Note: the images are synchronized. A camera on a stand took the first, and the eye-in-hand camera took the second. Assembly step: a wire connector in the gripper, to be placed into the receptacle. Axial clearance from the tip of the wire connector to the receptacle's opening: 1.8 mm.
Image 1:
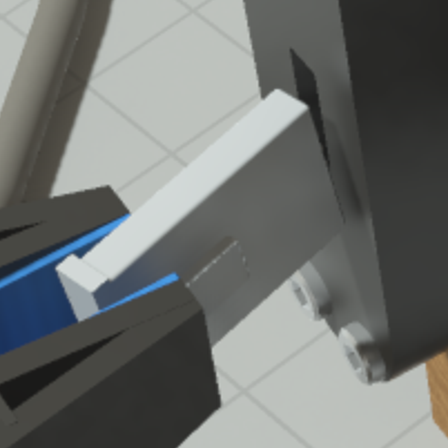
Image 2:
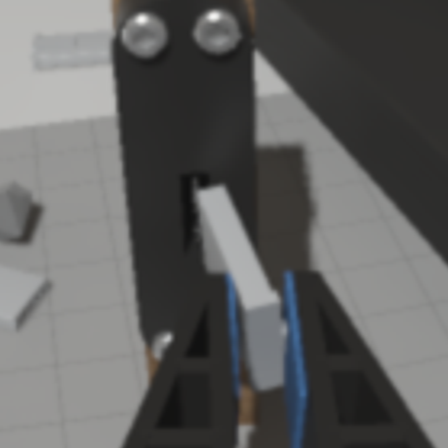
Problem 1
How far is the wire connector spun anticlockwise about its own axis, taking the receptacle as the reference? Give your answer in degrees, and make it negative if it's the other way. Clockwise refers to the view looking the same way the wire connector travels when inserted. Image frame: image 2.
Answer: 3

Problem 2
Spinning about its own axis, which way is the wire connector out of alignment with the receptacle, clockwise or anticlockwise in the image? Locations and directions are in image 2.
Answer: It's out anticlockwise.

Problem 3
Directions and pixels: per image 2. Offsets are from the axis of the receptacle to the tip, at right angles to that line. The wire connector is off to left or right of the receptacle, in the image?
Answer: Right

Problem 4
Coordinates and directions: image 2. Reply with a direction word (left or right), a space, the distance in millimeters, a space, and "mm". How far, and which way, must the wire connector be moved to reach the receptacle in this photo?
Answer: left 2.8 mm

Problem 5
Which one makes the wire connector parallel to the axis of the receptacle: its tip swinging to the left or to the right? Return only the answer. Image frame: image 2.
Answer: right

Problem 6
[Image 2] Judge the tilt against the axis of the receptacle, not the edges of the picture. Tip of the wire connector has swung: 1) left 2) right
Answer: 1

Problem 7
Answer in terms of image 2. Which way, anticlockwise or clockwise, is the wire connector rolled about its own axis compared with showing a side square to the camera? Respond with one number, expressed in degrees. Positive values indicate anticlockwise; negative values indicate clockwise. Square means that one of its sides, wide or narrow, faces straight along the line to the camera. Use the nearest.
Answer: -12

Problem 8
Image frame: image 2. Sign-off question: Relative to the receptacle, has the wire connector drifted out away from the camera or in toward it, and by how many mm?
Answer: Out away from the camera, 0.9 mm

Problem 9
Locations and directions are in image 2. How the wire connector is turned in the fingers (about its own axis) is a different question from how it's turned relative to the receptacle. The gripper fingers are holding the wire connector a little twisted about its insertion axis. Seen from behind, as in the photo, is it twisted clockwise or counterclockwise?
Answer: Counterclockwise

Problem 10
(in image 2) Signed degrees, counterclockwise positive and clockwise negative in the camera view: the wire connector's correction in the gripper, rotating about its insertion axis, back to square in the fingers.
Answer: -6°

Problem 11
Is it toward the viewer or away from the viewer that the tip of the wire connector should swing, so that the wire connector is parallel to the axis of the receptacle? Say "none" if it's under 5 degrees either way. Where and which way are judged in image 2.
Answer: none

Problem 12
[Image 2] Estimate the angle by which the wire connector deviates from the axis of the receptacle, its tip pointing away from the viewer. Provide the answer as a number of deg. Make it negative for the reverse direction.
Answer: -4
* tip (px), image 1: [313, 157]
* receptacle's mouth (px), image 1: [312, 124]
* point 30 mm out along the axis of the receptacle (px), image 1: [34, 267]
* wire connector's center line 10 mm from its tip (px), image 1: [238, 223]
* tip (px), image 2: [214, 226]
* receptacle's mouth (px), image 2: [196, 216]
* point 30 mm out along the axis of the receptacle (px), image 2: [198, 343]
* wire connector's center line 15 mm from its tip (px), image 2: [240, 289]
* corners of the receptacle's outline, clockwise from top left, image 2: [179, 173], [209, 172], [213, 256], [184, 257]
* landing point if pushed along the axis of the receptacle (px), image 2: [214, 220]
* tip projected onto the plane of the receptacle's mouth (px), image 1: [329, 149]

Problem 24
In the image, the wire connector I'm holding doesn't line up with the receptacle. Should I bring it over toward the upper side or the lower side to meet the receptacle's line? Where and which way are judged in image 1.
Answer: upper

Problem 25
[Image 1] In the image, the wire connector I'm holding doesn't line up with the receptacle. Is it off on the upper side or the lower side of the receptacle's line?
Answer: lower
